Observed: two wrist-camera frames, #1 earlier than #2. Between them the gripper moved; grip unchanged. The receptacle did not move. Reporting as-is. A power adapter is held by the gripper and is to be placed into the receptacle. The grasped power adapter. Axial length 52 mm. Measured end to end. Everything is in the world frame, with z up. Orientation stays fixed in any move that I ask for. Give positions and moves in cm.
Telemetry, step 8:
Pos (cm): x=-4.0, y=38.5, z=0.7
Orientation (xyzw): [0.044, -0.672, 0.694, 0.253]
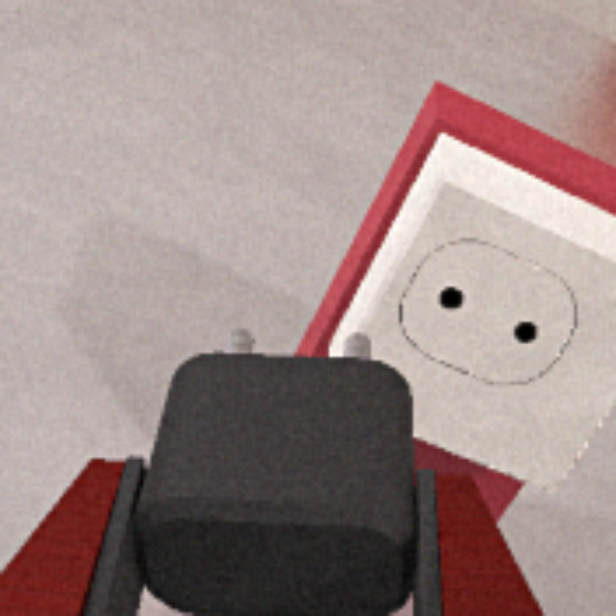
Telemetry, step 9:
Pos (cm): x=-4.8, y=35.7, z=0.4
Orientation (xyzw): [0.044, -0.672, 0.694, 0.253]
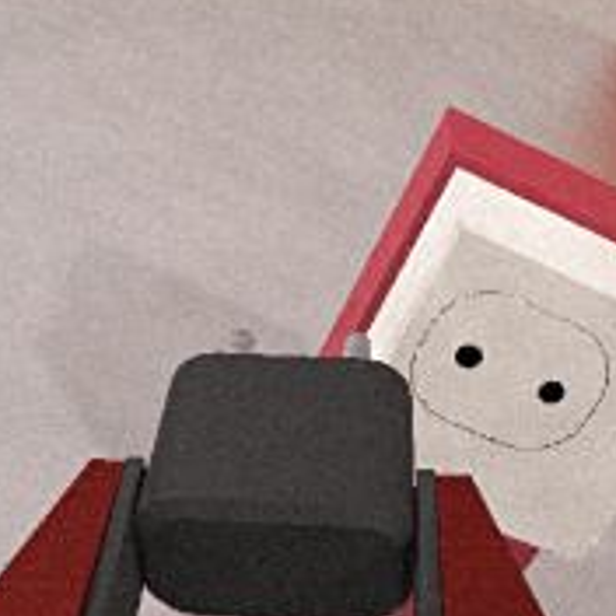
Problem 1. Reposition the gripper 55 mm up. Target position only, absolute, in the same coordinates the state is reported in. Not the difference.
x=-4.8, y=35.7, z=5.9
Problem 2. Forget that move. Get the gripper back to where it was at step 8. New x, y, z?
x=-4.0, y=38.5, z=0.7
